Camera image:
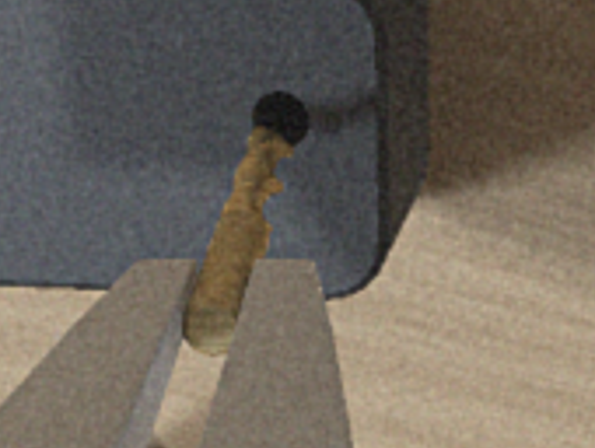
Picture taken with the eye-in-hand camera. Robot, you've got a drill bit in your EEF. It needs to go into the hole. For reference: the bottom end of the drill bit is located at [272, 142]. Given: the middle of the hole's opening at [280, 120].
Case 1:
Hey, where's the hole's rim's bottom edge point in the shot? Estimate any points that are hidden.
[281, 149]
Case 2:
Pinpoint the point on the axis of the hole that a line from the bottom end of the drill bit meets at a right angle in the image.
[271, 131]
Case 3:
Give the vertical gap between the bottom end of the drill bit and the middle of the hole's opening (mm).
5.1 mm
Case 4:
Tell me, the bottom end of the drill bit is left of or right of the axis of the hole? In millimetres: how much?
0.0 mm
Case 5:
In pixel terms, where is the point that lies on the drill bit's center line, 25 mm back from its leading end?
[251, 208]
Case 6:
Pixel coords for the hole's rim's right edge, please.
[309, 121]
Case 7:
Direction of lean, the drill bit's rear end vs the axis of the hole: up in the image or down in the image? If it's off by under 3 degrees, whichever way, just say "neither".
neither
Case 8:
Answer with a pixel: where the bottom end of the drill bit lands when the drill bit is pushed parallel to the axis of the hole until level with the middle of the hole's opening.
[281, 131]
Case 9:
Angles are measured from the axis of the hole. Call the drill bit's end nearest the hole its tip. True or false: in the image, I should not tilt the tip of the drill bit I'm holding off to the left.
True
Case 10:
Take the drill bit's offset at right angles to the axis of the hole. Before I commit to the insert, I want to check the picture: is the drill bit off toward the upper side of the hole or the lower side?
It's off toward the lower side in the picture.
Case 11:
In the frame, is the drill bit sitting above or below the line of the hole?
Below
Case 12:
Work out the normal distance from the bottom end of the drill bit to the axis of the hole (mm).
1.5 mm
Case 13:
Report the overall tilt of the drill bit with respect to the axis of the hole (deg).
7 degrees
